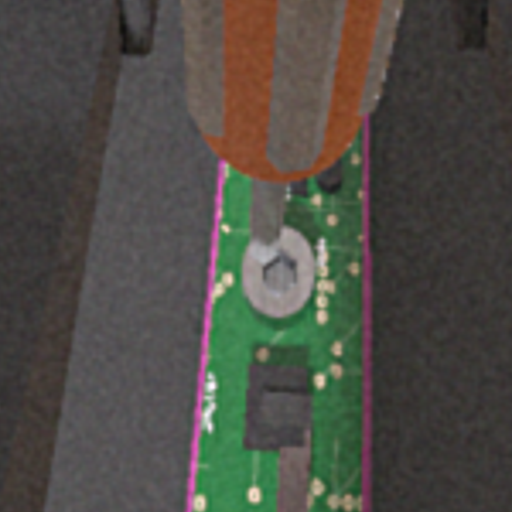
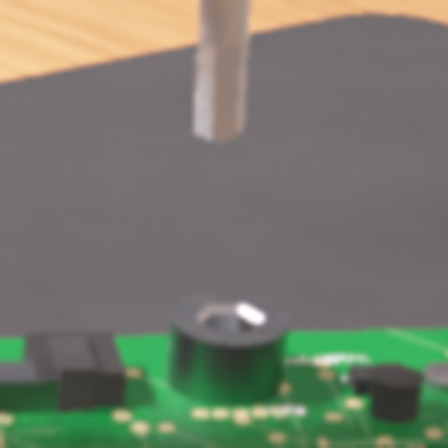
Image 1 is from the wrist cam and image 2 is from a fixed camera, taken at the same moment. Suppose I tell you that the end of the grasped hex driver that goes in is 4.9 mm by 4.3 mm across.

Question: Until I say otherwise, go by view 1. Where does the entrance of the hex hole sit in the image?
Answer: (278,270)
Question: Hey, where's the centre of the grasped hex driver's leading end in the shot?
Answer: (264,245)
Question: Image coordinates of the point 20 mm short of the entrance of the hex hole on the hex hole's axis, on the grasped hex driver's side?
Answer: (276,223)
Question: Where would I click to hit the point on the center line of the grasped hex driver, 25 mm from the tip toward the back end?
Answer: (268,190)
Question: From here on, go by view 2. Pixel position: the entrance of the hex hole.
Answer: (230,318)
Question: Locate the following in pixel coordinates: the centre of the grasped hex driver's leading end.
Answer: (218,132)
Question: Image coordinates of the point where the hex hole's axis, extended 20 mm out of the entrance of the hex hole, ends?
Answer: (248,130)
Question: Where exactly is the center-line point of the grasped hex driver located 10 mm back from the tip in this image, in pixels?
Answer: (223,36)
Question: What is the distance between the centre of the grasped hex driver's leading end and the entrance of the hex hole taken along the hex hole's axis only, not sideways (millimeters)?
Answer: 19.1
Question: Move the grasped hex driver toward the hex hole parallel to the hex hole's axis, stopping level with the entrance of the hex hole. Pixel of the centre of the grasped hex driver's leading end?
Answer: (202,311)
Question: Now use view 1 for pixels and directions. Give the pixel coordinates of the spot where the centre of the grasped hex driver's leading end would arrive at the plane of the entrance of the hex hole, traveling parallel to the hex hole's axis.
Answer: (267,289)
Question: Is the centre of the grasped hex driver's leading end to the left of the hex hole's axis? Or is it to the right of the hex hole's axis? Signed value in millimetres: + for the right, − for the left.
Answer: -2.0
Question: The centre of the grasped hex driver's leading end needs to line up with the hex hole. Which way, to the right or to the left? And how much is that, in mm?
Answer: 2.0 mm right
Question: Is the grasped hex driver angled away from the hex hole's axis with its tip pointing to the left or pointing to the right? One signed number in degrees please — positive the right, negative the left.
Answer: -3
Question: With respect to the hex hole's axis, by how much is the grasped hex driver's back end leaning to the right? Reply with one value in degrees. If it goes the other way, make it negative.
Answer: 3
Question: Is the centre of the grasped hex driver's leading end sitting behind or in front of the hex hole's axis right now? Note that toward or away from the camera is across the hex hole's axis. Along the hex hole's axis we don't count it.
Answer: In front
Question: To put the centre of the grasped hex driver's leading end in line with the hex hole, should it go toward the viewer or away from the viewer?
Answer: Away
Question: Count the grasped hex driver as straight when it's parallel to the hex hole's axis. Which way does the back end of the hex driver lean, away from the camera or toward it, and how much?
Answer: Toward the camera, 4 degrees.
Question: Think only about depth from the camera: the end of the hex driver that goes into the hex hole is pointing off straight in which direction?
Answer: Away from the camera
